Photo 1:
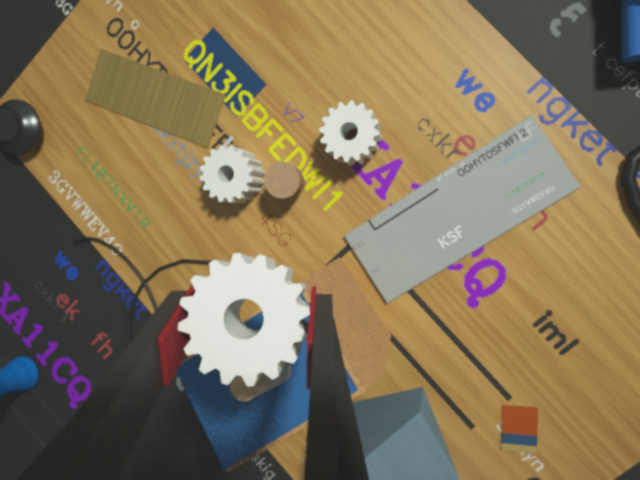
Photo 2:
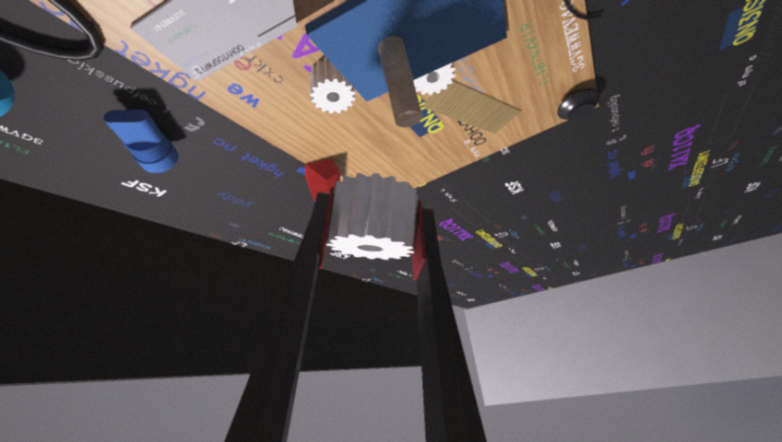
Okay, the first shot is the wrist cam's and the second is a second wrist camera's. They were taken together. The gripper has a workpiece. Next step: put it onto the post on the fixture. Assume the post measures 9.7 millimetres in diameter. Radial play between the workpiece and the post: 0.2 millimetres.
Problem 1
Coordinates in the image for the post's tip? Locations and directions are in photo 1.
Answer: [243, 386]
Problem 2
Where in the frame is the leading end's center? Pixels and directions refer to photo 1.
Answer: [256, 312]
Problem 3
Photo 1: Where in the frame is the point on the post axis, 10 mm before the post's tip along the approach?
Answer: [228, 392]
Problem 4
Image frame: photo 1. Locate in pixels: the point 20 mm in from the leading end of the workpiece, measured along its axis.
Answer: [245, 318]
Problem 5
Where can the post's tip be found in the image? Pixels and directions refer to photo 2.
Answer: [408, 119]
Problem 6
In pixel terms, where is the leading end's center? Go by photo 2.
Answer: [376, 192]
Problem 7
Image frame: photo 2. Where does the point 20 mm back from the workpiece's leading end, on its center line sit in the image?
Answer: [371, 241]
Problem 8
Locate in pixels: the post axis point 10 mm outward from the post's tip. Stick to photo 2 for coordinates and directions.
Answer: [415, 144]
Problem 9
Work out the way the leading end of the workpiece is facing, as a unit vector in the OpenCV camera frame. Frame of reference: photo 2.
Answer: [0.08, -0.94, 0.34]
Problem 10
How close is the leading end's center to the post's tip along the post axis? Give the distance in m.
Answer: 0.0153 m
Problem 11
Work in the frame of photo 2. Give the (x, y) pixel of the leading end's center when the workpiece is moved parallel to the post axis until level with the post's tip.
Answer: [369, 157]
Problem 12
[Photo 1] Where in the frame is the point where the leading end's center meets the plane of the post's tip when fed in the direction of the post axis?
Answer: [276, 310]
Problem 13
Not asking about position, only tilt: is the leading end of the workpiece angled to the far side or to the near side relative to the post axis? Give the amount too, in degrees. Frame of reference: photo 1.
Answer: far side, 16°
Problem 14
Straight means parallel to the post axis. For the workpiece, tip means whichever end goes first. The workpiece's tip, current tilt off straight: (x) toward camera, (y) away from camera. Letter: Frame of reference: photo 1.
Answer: y
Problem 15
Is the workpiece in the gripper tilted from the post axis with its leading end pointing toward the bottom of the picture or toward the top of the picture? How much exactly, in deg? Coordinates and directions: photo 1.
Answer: up, 5°
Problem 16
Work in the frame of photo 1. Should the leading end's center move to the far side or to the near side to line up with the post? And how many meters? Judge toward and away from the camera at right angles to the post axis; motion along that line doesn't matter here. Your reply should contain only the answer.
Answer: far side, 0.0183 m
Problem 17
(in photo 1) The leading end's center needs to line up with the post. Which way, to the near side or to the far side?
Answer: far side
